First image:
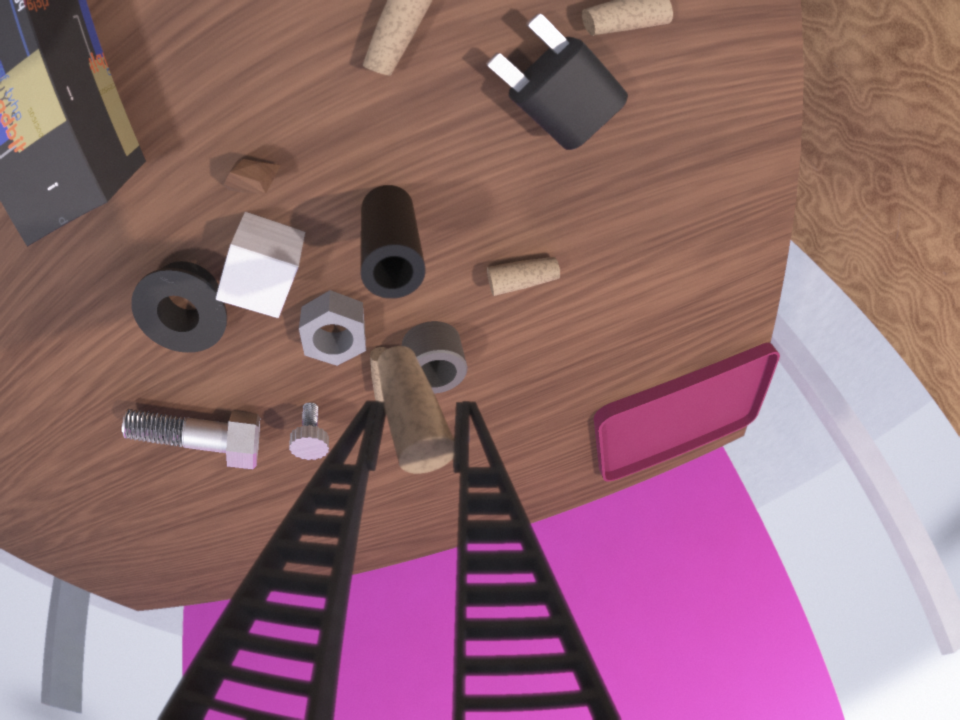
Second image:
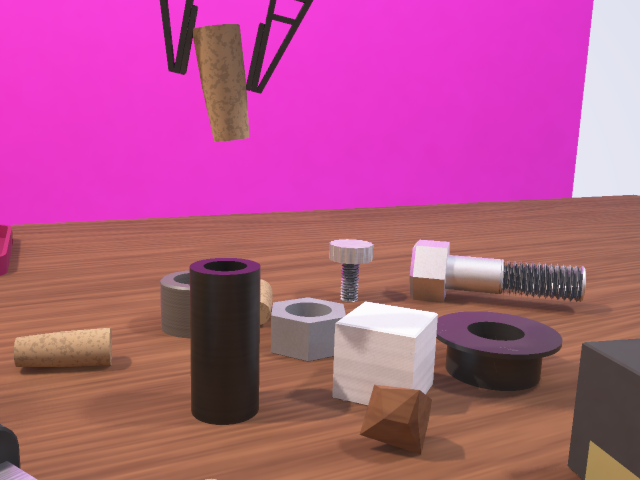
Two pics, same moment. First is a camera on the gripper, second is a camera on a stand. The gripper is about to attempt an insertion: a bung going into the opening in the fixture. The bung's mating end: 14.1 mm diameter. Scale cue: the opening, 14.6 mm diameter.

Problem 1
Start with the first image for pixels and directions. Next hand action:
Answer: Swing the bung's back end 8.3° left, pivoting on its tip. Move the bung 0.002 m right and 0.002 m toward the camera. Then slide it straight in.
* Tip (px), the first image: (396, 360)
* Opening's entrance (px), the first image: (393, 272)
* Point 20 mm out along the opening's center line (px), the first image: (396, 307)
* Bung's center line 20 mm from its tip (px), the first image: (413, 411)
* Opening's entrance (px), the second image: (225, 265)
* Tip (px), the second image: (231, 139)
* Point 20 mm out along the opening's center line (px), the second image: (225, 206)
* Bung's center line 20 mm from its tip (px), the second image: (222, 76)
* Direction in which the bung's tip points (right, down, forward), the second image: [0.11, 0.97, 0.23]
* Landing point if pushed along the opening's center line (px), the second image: (231, 264)
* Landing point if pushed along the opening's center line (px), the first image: (388, 278)
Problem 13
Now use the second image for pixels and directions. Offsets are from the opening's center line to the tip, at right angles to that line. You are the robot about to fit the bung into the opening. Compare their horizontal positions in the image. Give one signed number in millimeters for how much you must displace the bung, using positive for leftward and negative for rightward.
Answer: +2 mm
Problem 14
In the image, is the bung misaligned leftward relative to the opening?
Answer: No
